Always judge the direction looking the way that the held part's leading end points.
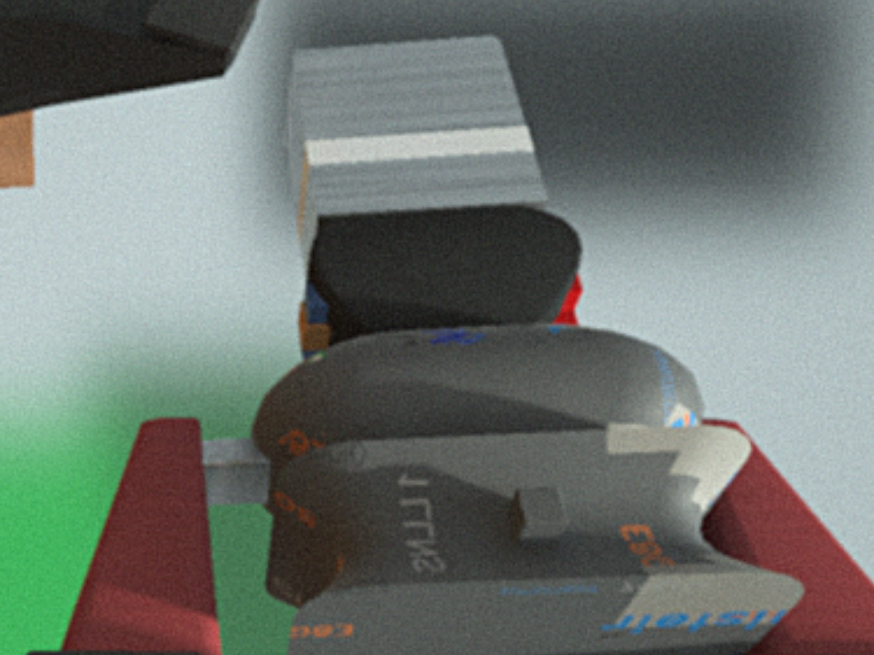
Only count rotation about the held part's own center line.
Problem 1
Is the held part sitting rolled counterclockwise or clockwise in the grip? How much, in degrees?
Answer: Counterclockwise, 5°

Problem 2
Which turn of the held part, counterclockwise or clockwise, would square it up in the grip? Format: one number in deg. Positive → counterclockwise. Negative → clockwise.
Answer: -5
